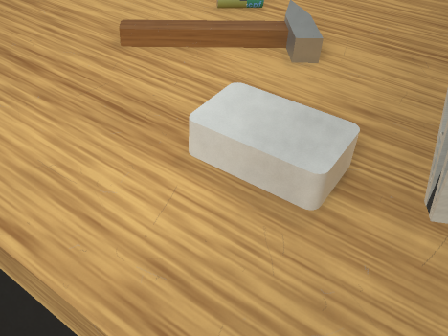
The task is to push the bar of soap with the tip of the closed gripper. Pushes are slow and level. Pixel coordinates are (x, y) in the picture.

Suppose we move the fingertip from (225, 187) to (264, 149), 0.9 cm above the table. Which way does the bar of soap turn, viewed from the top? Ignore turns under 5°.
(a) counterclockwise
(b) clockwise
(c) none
c
